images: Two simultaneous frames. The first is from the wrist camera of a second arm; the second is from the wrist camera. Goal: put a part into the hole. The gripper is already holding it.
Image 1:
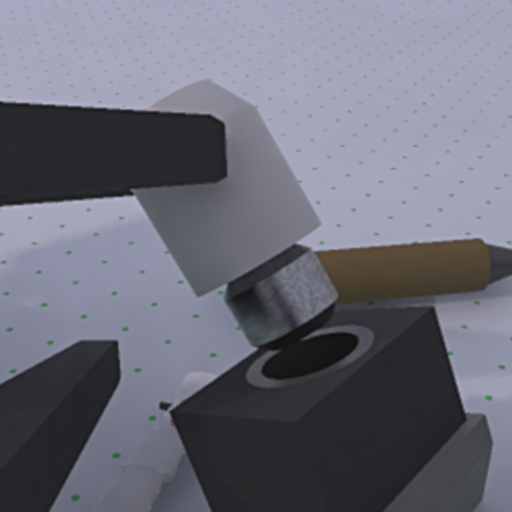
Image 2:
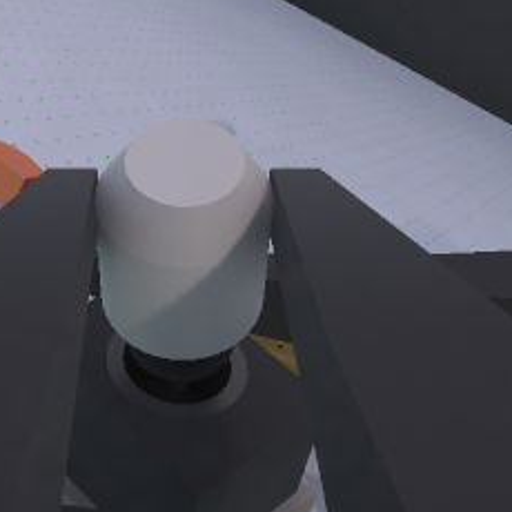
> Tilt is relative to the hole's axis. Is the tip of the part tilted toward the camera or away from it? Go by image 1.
toward

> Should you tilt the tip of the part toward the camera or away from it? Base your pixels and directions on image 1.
away

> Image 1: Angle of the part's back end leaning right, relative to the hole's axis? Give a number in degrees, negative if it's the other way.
-11
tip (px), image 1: (302, 332)
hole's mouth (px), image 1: (309, 355)
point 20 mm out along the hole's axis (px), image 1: (271, 244)
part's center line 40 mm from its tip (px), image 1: (175, 117)
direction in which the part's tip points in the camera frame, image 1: [0.50, 0.85, 0.17]
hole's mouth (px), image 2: (177, 361)
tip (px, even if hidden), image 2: (181, 343)
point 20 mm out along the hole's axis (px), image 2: (198, 268)
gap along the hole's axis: 4.2 mm
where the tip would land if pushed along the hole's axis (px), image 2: (177, 361)
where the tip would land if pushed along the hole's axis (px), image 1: (309, 354)

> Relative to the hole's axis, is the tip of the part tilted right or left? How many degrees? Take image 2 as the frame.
right, 6°

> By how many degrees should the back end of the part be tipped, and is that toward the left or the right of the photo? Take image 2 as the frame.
6°, toward the right.
